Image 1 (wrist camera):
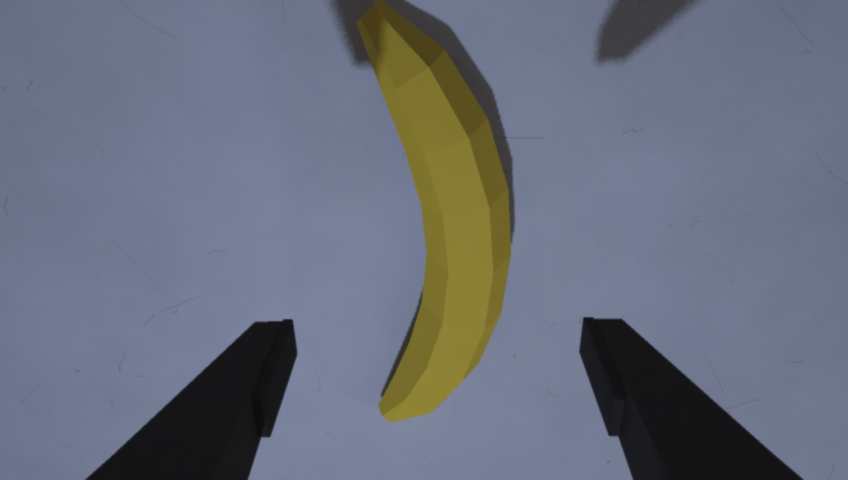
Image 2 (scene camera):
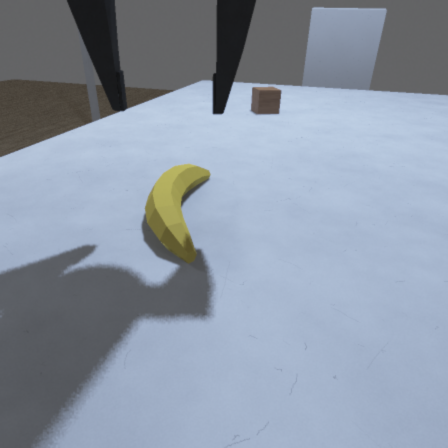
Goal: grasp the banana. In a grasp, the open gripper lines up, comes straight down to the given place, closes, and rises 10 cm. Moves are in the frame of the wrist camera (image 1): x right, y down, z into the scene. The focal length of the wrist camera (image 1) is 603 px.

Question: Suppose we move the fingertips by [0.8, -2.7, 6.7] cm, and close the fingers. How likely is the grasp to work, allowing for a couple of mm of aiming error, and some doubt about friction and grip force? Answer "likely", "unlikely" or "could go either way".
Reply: could go either way
